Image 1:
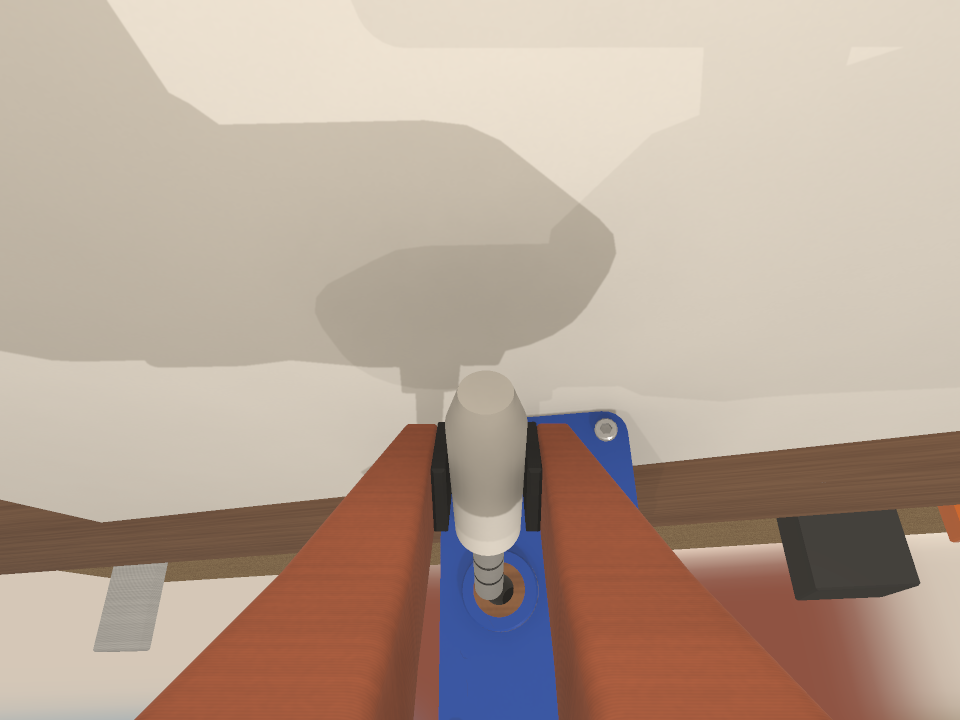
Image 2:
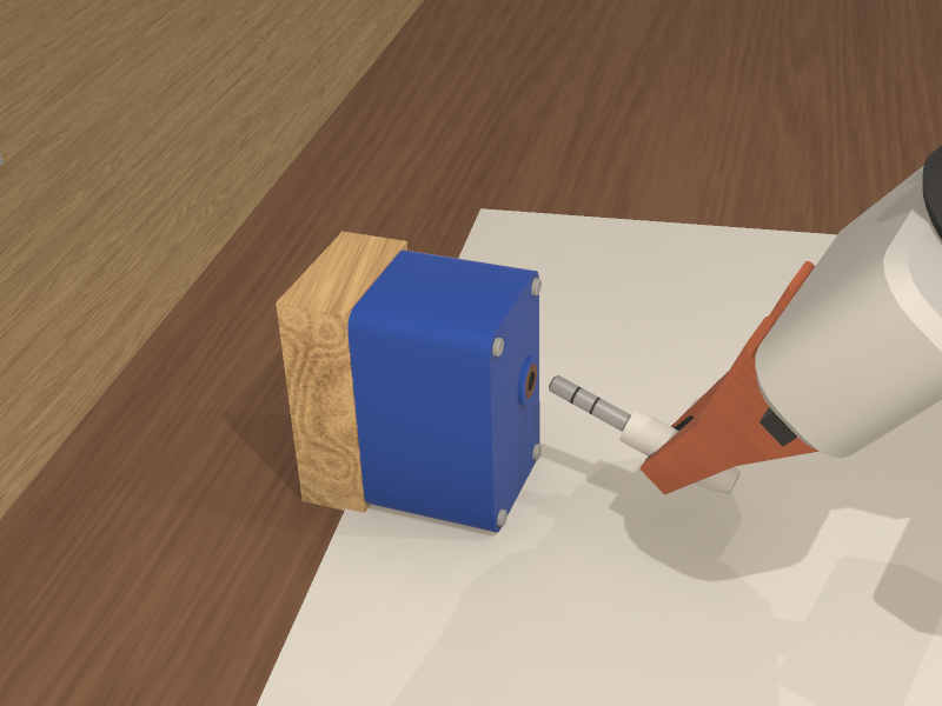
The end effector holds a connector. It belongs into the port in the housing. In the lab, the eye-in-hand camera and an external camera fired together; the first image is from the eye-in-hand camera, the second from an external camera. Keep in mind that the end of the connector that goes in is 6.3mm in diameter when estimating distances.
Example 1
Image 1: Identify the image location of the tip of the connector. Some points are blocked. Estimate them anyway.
[489, 587]
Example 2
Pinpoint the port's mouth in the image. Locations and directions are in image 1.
[498, 589]
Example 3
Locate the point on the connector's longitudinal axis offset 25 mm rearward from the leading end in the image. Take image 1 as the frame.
[488, 536]
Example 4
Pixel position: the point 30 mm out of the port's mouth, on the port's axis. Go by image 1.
[475, 572]
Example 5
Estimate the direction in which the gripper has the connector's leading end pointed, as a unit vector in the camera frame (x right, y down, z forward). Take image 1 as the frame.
[0.02, 0.68, 0.74]
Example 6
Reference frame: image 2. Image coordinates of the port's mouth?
[531, 381]
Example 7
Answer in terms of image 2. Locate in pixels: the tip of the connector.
[551, 382]
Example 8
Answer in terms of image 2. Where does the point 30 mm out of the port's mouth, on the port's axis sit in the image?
[616, 396]
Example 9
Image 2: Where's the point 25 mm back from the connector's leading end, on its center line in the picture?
[615, 417]
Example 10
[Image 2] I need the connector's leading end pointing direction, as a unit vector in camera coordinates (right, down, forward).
[-0.84, -0.47, 0.26]
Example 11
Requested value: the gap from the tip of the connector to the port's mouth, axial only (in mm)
7
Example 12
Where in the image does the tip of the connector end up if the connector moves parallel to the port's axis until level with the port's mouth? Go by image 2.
[532, 378]
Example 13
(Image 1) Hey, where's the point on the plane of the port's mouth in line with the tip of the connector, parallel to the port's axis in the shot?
[493, 590]
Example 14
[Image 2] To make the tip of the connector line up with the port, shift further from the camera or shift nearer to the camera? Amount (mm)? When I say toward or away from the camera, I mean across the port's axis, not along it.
1 mm nearer
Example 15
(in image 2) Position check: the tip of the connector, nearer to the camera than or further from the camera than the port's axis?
further
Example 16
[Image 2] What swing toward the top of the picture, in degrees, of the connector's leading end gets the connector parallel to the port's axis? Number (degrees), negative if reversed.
-18
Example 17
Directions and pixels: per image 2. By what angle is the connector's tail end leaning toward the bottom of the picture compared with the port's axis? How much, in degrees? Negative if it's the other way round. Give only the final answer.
+18
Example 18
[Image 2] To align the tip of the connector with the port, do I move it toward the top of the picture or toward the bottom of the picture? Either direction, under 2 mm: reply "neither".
neither
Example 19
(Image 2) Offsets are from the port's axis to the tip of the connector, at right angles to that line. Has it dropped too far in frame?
No
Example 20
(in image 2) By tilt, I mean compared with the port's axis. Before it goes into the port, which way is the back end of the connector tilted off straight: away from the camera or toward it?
The back end is tilted 2° away from the camera.
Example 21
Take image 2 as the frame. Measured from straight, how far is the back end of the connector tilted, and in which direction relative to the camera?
2°, away from the camera
